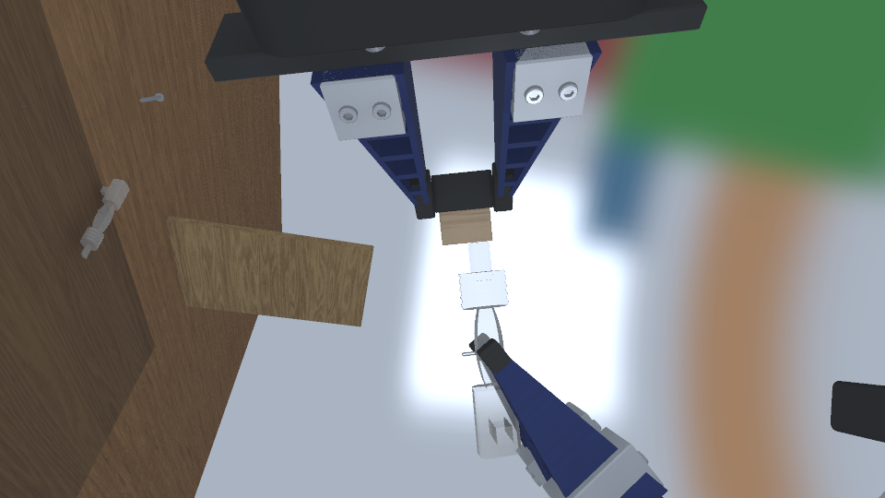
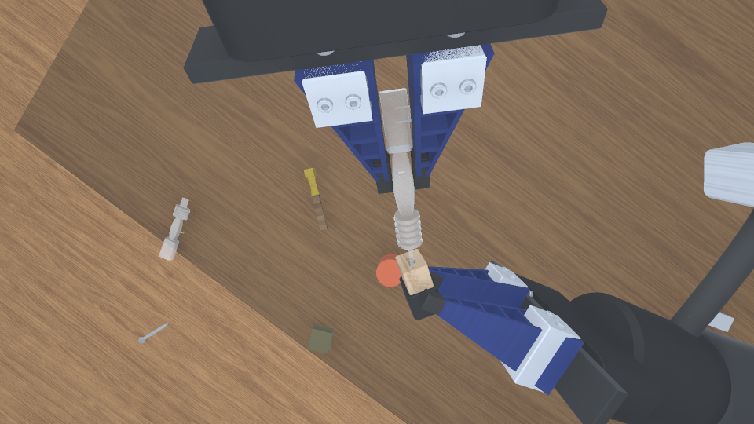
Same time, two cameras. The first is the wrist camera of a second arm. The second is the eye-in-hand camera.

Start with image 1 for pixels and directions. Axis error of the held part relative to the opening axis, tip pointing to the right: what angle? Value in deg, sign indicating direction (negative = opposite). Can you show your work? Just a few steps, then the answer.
Tip at (478, 242)
50 mm back along its center line: (492, 385)
If it were straight, that would be at (491, 376)
The difference has a component of 0.5 px to the right
At about 2.8 px/mm, that's 0.5 / 2.8 = 0.2 mm
Its tail end leans asin(0.2 / 50) = 0° that way
Final answer: 0

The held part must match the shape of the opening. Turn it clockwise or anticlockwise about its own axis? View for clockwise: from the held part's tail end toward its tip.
anticlockwise

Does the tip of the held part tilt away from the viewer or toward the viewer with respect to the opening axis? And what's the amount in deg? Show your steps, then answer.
Tip at (478, 242)
50 mm back along its center line: (492, 385)
If it were straight, that would be at (491, 376)
The difference has a component of 10.9 px toward the viewer
At about 1.2 px/mm, that's 10.9 / 1.2 = 9.1 mm
Its tail end leans asin(9.1 / 50) = 10° that way, so its tip points away from the viewer
Final answer: away, 10°

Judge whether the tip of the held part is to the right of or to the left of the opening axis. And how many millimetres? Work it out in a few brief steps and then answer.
Tip at (478, 242), opening at (467, 241)
Gap along the axis ≈ 1.0 mm
Pushed straight in, it lands at (478, 239)
Its miss has a component of 11.7 px to the right
Scale that way ≈ 2.84 px/mm
Offset = 11.7 / 2.84 = 4.1 mm
Final answer: right, 4.1 mm
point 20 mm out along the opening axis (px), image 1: (472, 296)
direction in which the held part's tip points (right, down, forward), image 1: [-0.09, -0.99, 0.05]
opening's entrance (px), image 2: (410, 260)
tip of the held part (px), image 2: (412, 262)
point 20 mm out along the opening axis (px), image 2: (397, 221)
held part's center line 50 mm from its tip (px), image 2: (399, 149)
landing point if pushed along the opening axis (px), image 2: (412, 264)

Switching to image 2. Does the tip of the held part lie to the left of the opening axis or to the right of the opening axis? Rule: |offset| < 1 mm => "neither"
neither
